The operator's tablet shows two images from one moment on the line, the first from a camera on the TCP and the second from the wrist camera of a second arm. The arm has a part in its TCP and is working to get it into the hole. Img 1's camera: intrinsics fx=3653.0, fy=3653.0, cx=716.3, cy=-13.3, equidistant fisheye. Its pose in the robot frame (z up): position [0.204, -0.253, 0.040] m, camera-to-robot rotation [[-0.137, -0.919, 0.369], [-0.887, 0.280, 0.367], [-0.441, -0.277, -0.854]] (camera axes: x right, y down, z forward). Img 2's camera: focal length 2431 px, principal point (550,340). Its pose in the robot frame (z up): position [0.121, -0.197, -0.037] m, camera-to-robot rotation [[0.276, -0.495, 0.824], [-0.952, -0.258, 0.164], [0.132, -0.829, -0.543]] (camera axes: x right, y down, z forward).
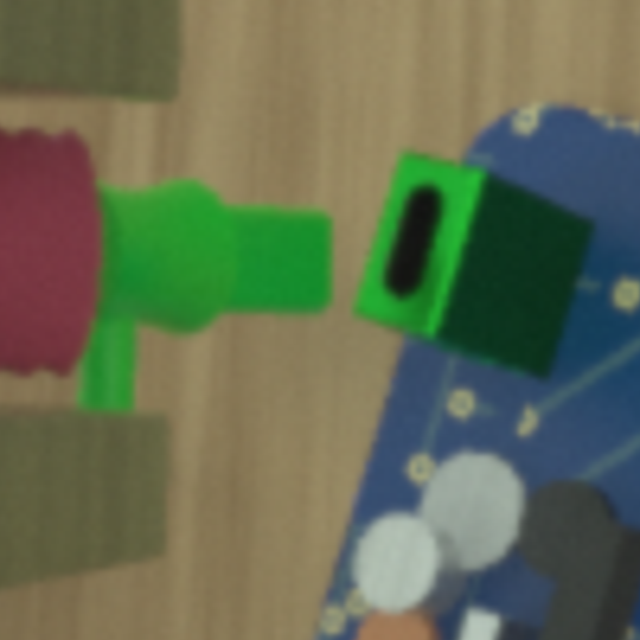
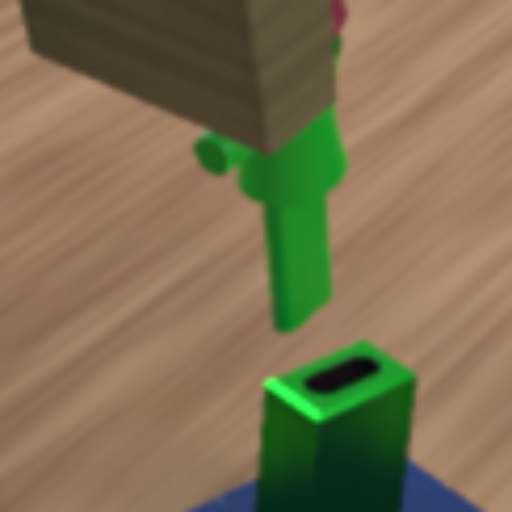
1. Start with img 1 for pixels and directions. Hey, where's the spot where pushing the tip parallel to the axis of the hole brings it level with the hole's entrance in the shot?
(374,284)
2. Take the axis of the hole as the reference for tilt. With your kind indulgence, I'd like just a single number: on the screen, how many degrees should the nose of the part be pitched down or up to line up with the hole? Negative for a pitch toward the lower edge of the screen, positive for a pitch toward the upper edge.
-11.1°
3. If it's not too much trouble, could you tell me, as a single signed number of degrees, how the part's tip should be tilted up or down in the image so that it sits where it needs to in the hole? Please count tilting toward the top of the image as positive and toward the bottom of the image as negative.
-11.1°
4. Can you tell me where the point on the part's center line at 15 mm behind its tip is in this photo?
(171,257)
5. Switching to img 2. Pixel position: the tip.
(303,311)
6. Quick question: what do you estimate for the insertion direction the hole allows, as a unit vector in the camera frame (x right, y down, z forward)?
[-0.13, 0.83, 0.54]
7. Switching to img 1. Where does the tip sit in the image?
(319,262)
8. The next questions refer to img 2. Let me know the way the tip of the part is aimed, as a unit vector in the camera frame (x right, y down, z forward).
[-0.01, 0.74, 0.67]
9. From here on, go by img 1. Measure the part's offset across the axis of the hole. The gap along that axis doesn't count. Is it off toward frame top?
No
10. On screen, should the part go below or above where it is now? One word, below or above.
above
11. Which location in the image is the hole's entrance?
(413,240)
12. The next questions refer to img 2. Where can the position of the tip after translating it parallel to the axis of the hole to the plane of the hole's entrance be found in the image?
(296,377)
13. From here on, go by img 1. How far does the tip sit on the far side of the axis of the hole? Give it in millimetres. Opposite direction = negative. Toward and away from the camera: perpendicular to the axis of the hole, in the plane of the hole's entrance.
+1.5
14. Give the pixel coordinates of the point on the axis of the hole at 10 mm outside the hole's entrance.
(326,203)
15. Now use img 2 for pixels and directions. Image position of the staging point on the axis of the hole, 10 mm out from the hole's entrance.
(353,268)
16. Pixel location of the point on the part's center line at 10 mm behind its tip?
(295,211)
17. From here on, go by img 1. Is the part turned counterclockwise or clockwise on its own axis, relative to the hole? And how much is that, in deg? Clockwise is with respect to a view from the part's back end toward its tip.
10.7 degrees counterclockwise
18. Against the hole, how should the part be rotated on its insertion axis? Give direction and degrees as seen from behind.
Clockwise 10.7°
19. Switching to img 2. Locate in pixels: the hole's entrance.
(342,374)
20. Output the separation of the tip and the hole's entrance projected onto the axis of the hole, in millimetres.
6.2
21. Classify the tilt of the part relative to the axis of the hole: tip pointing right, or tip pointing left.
right
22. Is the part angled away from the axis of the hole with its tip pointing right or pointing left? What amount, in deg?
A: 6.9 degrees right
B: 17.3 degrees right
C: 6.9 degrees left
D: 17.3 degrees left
A
